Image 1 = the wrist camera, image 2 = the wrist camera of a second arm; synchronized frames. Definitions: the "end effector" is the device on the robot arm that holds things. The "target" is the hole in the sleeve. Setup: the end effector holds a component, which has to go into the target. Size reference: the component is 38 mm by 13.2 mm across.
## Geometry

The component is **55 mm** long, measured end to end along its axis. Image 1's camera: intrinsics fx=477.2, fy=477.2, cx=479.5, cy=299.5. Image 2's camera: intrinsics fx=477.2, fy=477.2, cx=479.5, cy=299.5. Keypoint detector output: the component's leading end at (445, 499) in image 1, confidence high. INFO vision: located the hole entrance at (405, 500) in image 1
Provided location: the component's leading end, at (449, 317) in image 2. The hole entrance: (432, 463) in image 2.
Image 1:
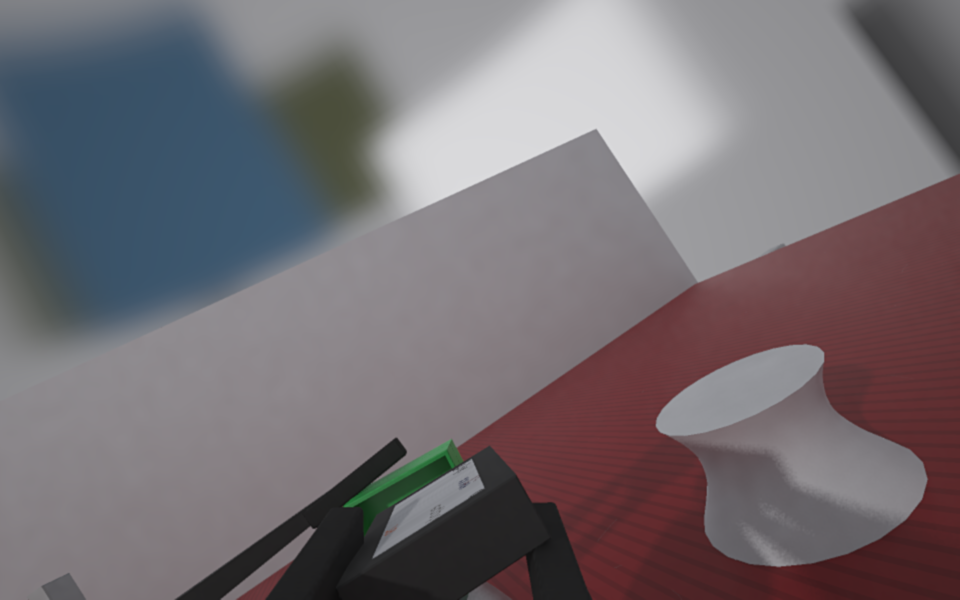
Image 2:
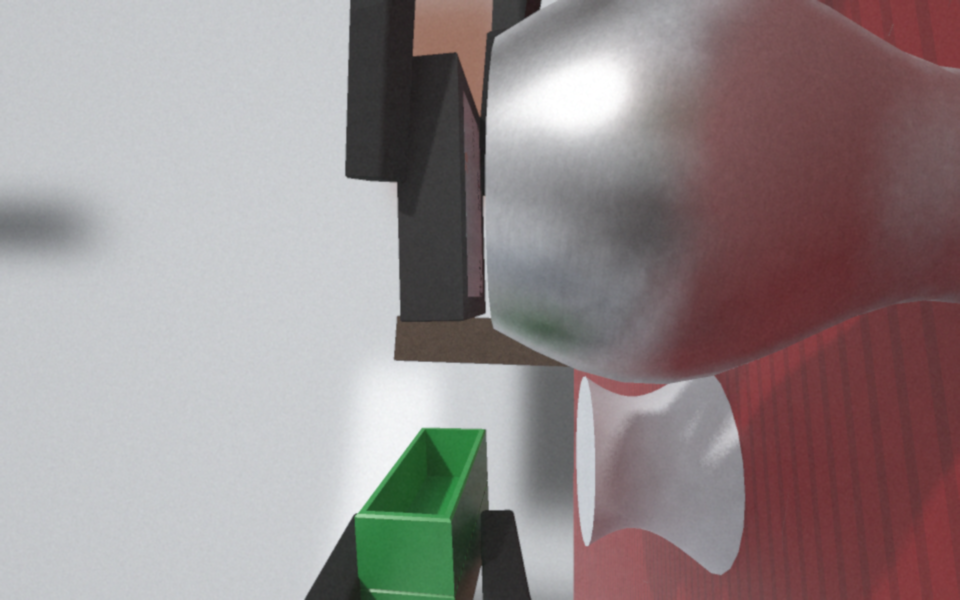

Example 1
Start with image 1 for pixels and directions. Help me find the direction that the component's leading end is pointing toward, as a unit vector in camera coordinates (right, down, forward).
[-0.07, 0.20, 0.98]
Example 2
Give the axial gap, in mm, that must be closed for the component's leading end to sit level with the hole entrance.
28.8 mm
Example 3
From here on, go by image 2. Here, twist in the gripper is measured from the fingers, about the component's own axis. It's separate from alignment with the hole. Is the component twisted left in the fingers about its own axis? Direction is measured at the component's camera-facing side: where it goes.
No
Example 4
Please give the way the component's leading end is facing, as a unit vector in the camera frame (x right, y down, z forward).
[0.02, 1.00, 0.00]
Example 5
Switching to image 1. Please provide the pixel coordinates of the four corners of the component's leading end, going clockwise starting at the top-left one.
(376, 514), (489, 445), (511, 484), (398, 556)
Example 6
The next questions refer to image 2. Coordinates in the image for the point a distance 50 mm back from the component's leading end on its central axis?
(444, 112)
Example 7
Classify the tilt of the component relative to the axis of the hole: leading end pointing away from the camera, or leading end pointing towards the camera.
Towards
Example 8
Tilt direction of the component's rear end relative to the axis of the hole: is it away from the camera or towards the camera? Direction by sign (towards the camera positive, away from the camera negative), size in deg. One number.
-5
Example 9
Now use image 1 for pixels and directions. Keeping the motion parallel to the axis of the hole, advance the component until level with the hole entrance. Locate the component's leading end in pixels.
(451, 477)
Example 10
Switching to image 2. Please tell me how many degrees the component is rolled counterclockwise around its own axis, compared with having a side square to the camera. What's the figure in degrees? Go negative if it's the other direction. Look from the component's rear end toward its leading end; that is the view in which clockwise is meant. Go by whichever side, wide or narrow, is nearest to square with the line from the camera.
-11
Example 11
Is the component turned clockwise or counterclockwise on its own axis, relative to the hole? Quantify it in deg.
Counterclockwise, 1 degree
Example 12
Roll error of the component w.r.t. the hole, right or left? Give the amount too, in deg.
Right, 1 degree
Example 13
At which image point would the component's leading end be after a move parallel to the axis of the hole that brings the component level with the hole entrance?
(454, 432)
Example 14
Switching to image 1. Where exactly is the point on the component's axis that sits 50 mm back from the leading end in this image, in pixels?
(446, 555)
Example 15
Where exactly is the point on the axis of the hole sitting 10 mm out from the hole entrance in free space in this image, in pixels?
(400, 508)
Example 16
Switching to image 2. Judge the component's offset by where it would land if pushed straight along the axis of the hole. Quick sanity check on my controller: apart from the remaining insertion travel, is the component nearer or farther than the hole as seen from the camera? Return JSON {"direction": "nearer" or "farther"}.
{"direction": "farther"}
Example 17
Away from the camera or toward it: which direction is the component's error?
Away from the camera.
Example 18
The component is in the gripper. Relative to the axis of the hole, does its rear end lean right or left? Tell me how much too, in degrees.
Right, 1 degree
